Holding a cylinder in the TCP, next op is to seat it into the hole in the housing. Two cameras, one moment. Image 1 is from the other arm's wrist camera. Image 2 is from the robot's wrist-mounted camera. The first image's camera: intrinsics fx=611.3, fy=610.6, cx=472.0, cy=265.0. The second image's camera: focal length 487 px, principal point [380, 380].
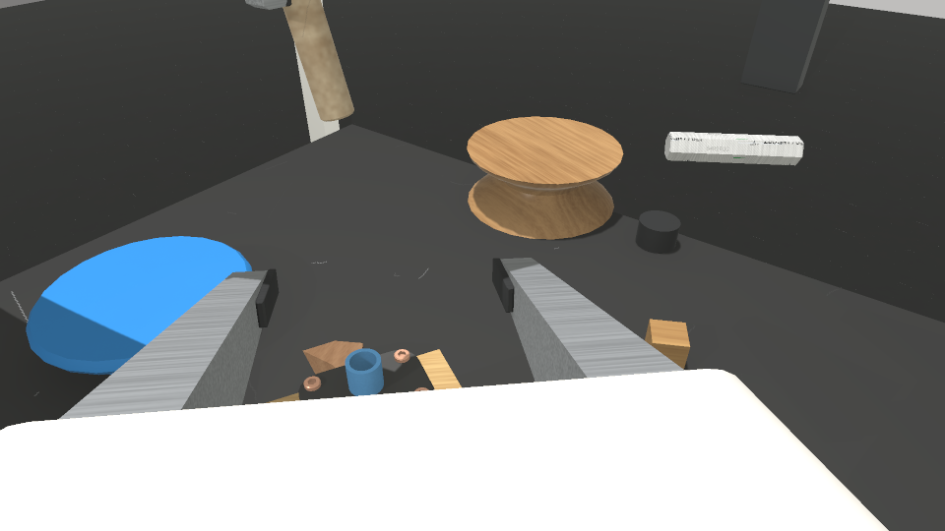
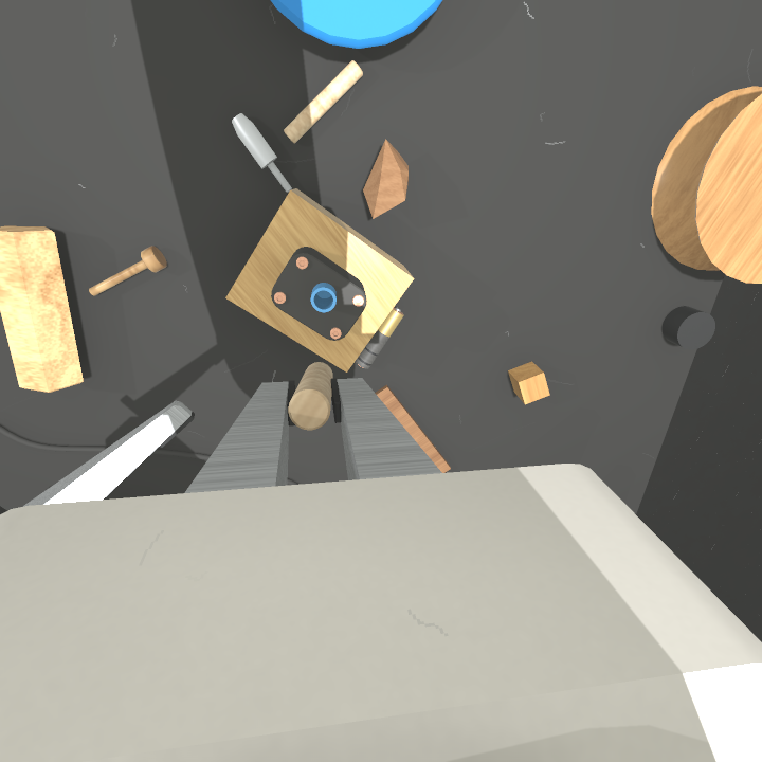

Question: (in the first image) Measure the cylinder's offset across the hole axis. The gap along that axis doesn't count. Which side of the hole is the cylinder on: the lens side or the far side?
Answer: the lens side
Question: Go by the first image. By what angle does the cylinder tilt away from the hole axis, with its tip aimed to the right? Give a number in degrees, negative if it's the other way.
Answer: 10
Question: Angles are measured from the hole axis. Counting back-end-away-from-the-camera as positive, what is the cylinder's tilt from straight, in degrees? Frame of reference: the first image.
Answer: 10 degrees
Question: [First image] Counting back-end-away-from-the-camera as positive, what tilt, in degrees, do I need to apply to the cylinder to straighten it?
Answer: -10 degrees
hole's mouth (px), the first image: [363, 360]
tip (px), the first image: [338, 116]
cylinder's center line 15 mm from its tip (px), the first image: [318, 55]
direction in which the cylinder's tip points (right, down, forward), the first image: [0.21, 0.86, 0.47]
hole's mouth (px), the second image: [323, 300]
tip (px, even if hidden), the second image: [319, 375]
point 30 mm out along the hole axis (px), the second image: [322, 316]
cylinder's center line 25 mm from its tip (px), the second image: [315, 388]
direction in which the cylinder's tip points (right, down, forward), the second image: [-0.09, -0.15, 0.99]
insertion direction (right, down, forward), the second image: [-0.09, -0.38, 0.92]
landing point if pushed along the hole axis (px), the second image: [324, 307]
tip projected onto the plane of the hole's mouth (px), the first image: [371, 364]
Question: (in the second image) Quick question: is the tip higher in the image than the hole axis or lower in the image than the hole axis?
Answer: lower
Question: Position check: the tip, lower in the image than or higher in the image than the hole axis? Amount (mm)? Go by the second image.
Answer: 3.6 mm lower
